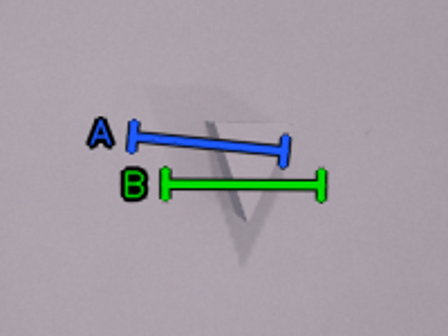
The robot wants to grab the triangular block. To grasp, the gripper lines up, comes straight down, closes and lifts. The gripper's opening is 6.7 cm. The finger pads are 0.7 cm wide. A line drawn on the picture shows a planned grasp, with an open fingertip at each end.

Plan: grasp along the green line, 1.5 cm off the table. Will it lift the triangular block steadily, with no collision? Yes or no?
Yes
